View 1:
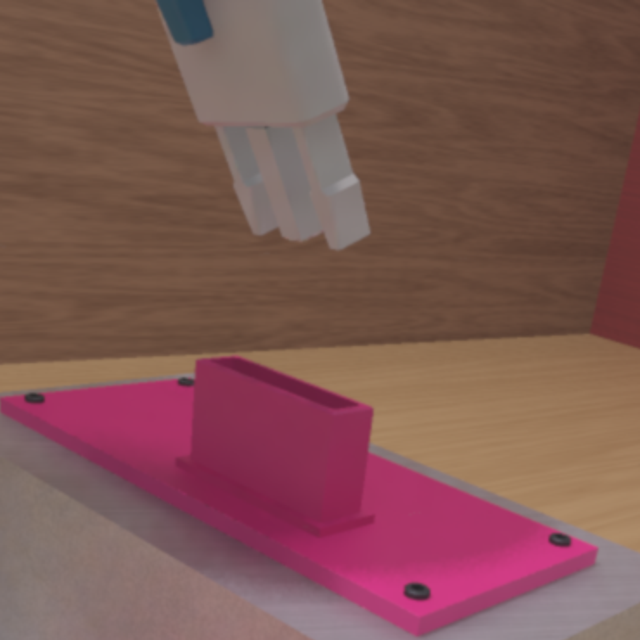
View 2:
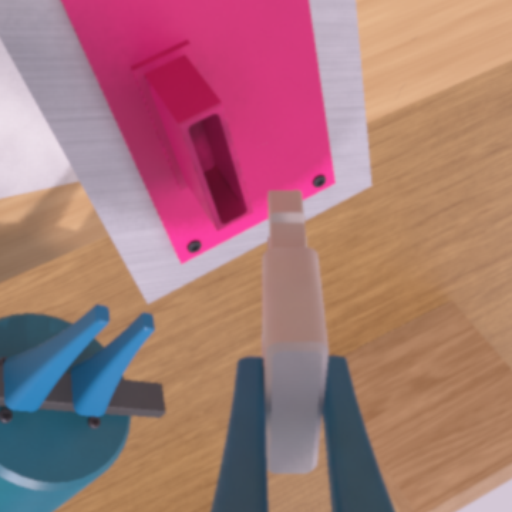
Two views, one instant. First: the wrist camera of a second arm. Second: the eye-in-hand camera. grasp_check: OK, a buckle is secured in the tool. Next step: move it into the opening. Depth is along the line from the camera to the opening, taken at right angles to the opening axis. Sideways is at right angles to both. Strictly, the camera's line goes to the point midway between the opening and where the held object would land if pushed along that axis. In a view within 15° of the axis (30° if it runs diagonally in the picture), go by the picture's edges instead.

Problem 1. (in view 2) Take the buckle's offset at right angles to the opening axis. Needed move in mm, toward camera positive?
1.4 mm
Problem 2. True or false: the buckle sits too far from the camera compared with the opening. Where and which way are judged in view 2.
True
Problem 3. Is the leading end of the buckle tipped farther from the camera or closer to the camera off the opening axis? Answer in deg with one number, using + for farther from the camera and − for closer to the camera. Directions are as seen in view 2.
16
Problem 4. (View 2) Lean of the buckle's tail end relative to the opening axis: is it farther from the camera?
No
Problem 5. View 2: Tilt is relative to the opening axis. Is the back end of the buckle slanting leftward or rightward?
It slants leftward.
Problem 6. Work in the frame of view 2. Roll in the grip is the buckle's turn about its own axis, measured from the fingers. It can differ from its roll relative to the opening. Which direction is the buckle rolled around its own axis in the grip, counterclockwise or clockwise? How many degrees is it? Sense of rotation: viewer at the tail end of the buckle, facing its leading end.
0°
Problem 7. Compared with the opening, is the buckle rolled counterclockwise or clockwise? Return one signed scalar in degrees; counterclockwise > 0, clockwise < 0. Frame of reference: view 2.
-13
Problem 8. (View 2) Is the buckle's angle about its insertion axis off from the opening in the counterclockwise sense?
No.
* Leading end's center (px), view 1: [308, 233]
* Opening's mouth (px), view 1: [281, 381]
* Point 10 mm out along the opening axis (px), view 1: [286, 326]
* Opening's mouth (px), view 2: [220, 173]
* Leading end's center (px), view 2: [283, 246]
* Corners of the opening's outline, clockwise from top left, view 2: [186, 126], [218, 111], [248, 212], [221, 226]
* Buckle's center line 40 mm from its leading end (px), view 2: [293, 409]
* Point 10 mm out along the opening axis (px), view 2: [239, 200]
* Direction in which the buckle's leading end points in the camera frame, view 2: [-0.01, -0.68, 0.73]
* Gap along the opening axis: 25.9 mm
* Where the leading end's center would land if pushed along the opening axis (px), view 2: [229, 171]
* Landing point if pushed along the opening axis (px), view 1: [294, 381]
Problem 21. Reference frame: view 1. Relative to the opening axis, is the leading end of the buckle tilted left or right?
Right
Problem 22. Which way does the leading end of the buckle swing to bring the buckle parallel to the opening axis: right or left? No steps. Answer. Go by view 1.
Left
